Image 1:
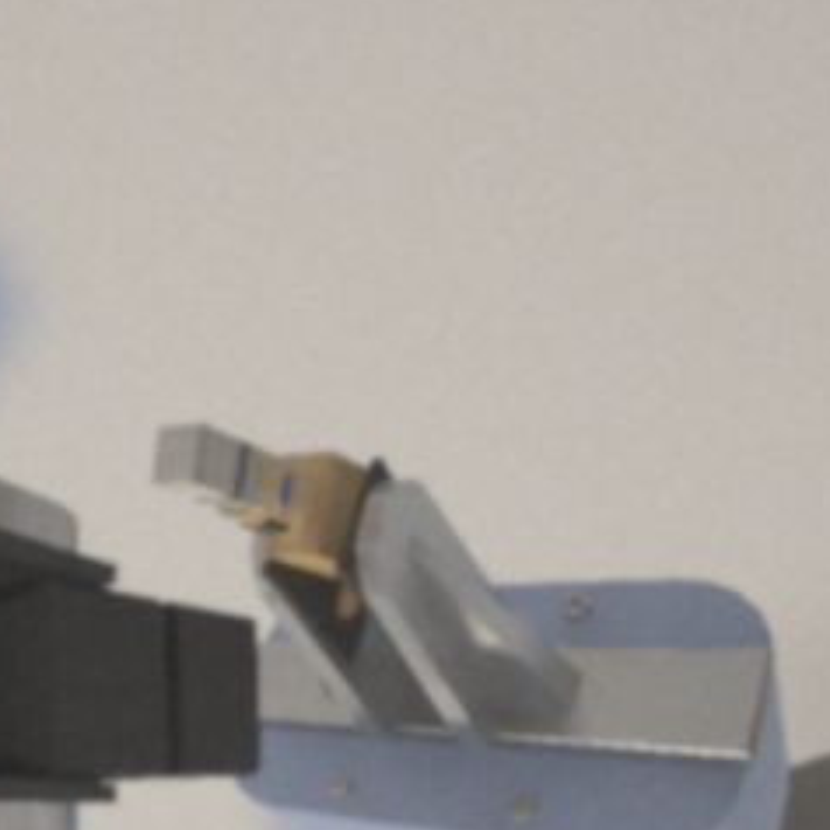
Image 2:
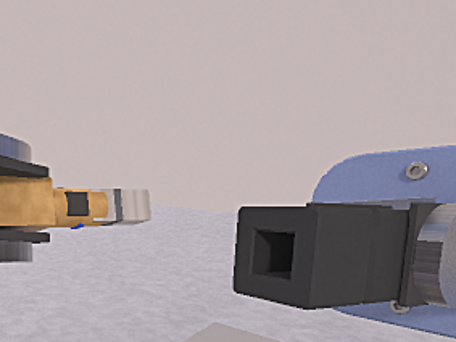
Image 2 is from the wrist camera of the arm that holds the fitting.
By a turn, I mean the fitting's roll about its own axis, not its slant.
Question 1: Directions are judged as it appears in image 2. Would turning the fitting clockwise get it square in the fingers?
Yes
